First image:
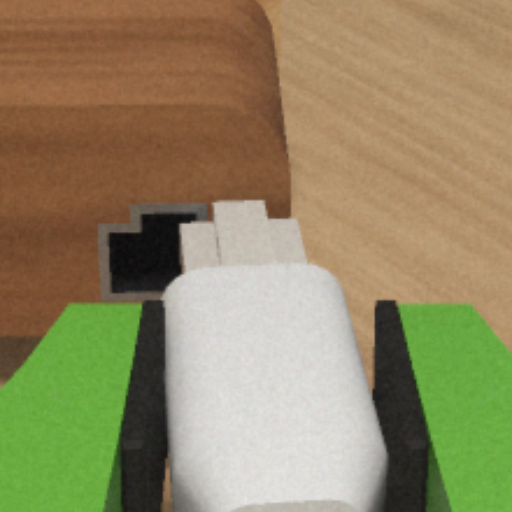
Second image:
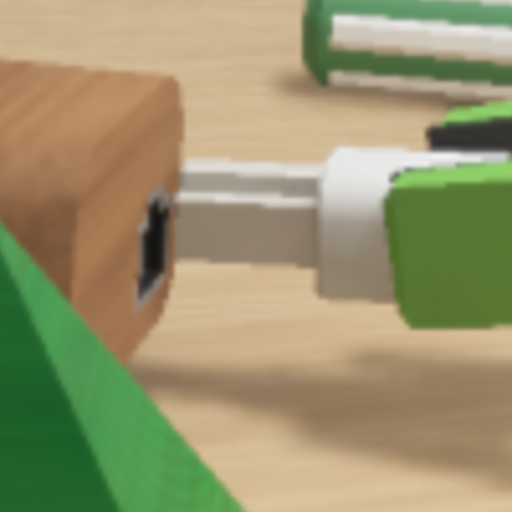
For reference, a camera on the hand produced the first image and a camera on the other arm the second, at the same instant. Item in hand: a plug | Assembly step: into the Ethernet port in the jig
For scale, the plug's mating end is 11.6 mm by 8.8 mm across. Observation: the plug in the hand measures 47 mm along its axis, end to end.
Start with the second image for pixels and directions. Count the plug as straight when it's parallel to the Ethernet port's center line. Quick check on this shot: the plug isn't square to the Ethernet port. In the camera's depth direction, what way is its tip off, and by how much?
Toward the camera, 2°
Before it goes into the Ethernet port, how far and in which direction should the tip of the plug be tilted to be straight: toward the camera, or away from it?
2° away from the camera
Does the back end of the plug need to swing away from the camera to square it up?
No
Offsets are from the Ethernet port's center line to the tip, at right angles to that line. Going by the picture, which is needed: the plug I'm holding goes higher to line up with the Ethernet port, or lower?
lower
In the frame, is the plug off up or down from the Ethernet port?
up
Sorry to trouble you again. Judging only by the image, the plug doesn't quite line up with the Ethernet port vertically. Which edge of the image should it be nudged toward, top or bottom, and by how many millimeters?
Bottom, 4.3 mm
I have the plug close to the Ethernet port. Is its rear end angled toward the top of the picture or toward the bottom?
Top
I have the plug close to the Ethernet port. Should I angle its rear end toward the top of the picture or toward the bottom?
Bottom
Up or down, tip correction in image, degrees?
Up 3°
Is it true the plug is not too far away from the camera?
No
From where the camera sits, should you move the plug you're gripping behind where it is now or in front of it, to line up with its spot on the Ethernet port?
In front
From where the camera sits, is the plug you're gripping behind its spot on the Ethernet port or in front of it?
Behind
